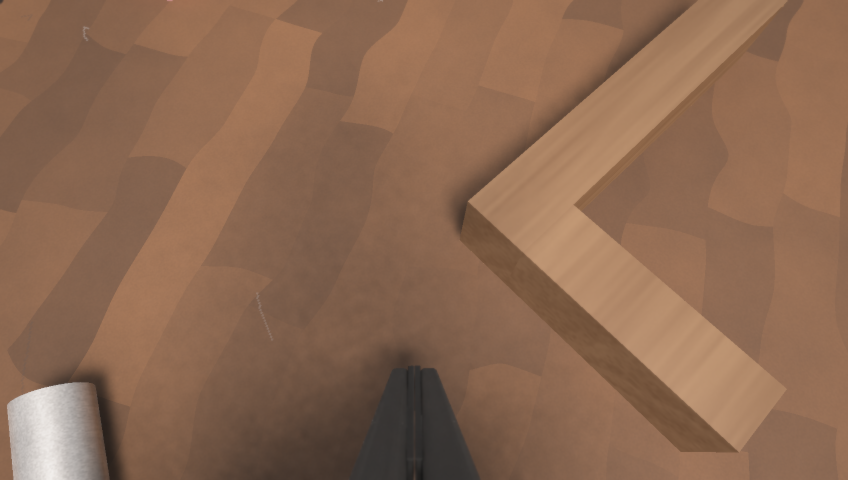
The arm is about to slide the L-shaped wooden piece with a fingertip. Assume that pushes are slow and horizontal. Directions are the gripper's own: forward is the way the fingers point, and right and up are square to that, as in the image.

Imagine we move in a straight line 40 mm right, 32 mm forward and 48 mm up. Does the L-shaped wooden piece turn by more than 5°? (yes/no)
yes

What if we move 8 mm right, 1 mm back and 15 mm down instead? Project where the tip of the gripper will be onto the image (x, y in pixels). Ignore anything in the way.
[444, 436]

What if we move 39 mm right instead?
[557, 384]

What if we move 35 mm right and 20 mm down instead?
[539, 451]

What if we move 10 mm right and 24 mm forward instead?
[445, 349]

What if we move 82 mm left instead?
[106, 388]

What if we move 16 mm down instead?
[414, 438]
